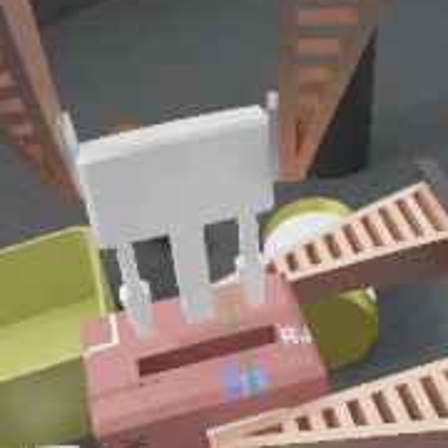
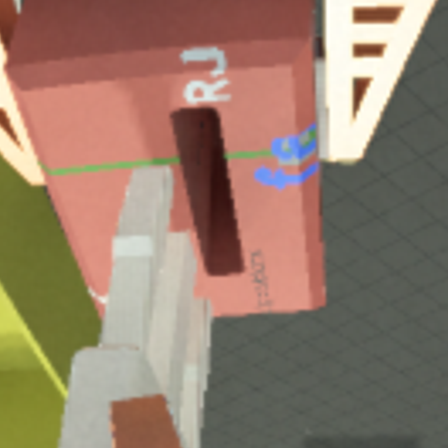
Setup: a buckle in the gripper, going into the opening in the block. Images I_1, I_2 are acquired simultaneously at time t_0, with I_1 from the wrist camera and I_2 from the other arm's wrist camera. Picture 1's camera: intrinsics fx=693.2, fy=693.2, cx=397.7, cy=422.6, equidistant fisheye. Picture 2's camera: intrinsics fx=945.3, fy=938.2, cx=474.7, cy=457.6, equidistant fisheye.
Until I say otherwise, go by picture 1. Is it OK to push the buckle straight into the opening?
No. Tilt the buckle's tail end 3.3° toward the viewer, pivoting on its leading end. Twist it 2.3° clockwise, as seen from its tail end. Move the buckle 4.3 mm toward the viewer. Then guide it straight in.
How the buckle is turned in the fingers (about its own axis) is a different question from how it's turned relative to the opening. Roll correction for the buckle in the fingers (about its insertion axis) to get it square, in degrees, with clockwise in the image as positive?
15.7°
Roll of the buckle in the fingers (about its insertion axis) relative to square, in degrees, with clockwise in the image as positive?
-15.7°
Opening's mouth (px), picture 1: (207, 350)
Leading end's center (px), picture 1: (199, 315)
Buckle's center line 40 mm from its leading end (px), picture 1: (176, 166)
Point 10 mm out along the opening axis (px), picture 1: (201, 321)
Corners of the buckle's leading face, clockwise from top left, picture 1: (135, 326), (258, 293), (263, 306), (139, 339)
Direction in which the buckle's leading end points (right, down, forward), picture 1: [-0.08, 0.61, 0.79]
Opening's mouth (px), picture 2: (210, 199)
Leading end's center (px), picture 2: (175, 245)
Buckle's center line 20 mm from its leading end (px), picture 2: (157, 378)
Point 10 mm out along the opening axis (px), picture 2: (207, 258)
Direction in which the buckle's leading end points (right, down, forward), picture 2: [-0.06, -0.90, 0.44]
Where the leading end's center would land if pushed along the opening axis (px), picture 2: (178, 202)
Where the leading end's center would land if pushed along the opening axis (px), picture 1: (203, 337)
